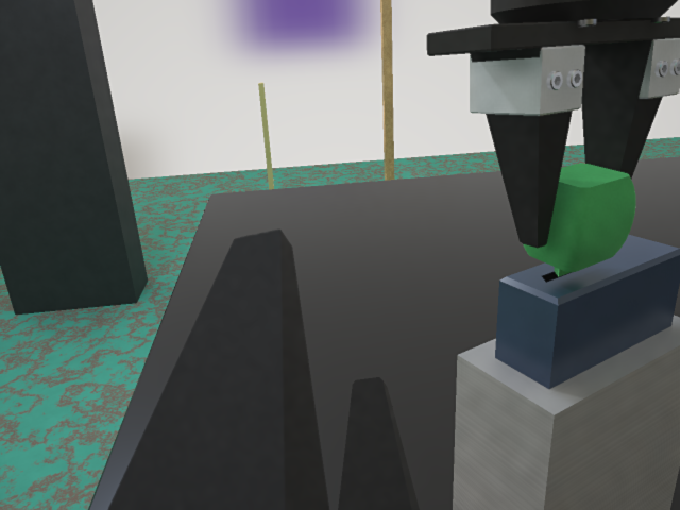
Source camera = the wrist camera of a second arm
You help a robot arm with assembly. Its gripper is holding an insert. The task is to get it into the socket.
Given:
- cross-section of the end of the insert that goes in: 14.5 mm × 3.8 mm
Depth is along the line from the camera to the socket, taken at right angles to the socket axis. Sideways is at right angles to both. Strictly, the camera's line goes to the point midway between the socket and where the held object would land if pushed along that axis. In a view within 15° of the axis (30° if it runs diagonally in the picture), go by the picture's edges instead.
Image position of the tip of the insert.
(567, 269)
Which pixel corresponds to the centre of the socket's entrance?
(556, 274)
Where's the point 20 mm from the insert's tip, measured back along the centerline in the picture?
(576, 215)
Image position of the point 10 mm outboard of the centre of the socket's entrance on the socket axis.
(558, 248)
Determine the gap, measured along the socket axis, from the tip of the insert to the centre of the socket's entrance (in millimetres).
3.2
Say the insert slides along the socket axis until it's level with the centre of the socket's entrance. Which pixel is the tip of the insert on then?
(566, 278)
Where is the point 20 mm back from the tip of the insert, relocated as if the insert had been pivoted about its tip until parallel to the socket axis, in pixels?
(573, 214)
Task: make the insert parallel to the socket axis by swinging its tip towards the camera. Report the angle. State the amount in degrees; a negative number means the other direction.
3
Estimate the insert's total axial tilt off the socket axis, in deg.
4
